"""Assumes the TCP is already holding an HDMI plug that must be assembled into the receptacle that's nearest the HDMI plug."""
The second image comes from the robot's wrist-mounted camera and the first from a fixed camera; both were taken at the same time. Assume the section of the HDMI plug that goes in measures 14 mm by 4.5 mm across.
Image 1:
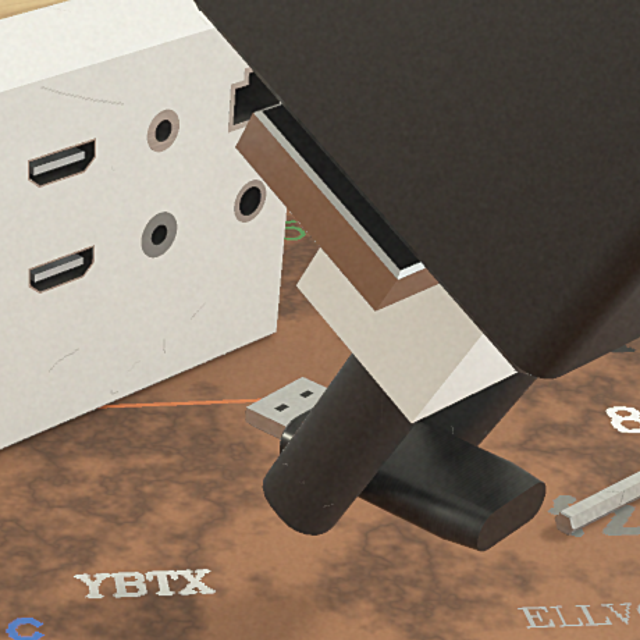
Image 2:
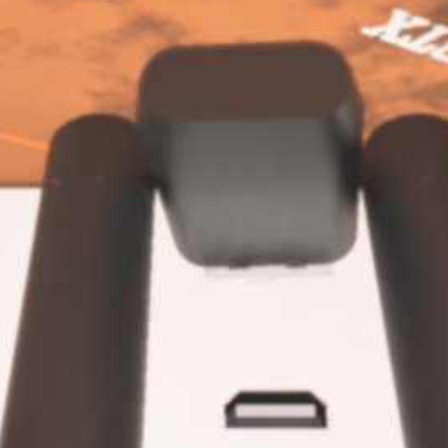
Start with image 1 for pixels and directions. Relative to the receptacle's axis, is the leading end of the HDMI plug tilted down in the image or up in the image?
down
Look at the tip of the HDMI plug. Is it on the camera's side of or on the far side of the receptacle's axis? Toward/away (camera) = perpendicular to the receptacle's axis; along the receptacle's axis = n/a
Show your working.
Leading end at (272, 403), receptacle at (61, 271)
Gap along the axis ≈ 50.9 mm
Pushed straight in, it lands at (74, 293)
Its miss has a component of 22.1 px away from the camera
Scale that way ≈ 3.78 px/mm
Offset = 22.1 / 3.78 = 5.8 mm
Answer: far side
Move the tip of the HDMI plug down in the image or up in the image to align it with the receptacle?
up
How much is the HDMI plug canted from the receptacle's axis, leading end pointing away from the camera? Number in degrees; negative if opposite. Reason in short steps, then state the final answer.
Leading end at (272, 403)
30 mm back along its center line: (424, 474)
If it were straight, that would be at (413, 481)
The difference has a component of 6.9 px away from the camera
At about 3.4 px/mm, that's 6.9 / 3.4 = 2.0 mm
Its tail end leans asin(2.0 / 30) = 4° that way, so its leading end points towards the camera
Answer: -4
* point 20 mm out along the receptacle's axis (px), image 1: (134, 310)
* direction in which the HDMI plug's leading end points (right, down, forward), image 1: [-0.66, -0.41, 0.63]
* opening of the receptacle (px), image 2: (275, 409)
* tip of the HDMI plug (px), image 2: (268, 258)
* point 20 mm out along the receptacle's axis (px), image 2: (283, 376)
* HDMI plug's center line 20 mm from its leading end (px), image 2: (260, 194)
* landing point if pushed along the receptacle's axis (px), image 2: (253, 368)
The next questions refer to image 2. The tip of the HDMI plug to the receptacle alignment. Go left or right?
right
